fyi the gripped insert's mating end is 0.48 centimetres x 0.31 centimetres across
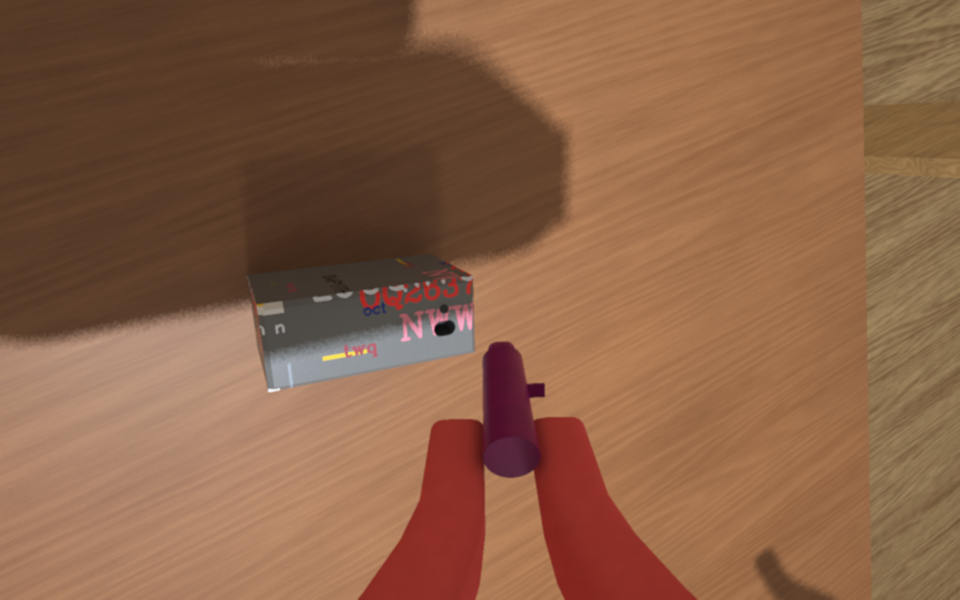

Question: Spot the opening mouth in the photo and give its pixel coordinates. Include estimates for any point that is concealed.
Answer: [444, 328]

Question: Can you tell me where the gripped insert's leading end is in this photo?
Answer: [501, 347]

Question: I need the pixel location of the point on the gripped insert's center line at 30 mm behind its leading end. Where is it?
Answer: [509, 433]

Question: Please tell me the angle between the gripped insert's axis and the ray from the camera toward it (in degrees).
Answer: 22°

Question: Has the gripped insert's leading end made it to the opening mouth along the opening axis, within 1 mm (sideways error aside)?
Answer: no

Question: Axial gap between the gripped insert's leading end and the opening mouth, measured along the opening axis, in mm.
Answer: 27 mm

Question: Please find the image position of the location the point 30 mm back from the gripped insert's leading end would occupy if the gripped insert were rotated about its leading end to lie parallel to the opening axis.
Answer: [602, 418]

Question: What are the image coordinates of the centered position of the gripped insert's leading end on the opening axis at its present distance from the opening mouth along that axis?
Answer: [499, 371]

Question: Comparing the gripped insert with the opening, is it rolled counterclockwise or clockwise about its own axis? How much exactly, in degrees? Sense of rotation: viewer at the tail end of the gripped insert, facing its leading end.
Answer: counterclockwise, 2°

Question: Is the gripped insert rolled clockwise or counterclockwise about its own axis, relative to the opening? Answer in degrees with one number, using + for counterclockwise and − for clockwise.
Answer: 2

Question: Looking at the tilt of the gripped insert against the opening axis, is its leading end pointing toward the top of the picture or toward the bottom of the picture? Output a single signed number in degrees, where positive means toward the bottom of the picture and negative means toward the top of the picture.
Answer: -1

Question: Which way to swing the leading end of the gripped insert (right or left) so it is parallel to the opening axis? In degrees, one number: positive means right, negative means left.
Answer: -25

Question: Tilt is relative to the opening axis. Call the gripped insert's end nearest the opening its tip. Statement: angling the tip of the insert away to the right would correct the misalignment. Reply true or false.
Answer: false

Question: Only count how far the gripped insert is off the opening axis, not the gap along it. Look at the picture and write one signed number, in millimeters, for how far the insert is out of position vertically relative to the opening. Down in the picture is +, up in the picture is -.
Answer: -5 mm

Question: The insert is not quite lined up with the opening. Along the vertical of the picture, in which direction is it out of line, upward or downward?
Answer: Upward
